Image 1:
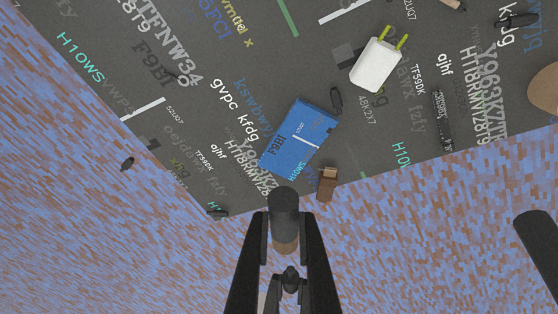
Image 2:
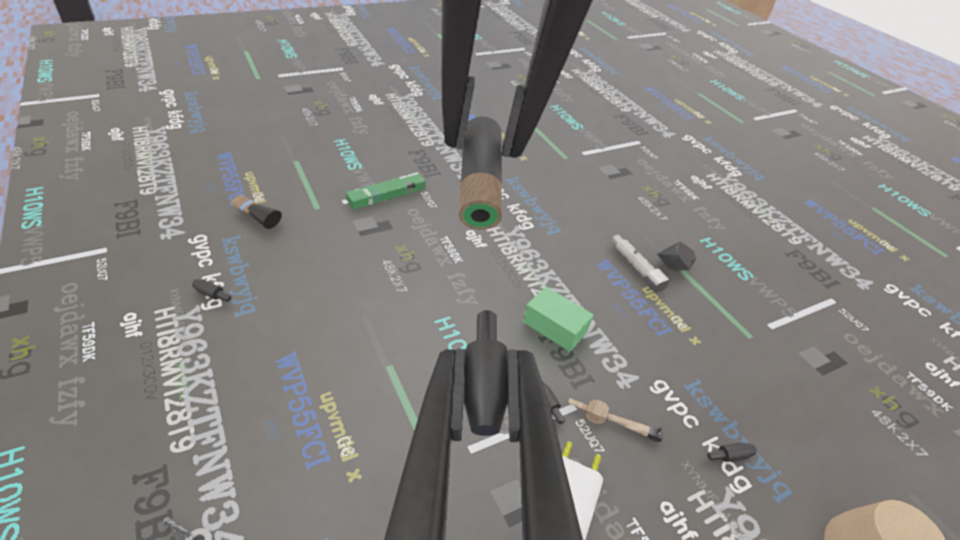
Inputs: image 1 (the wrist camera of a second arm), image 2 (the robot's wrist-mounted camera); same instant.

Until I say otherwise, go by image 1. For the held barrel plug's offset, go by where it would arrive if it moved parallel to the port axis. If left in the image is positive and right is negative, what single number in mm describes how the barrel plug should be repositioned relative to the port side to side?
+2.5 mm

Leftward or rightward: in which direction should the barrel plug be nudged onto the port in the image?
Leftward

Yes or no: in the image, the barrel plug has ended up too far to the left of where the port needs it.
No
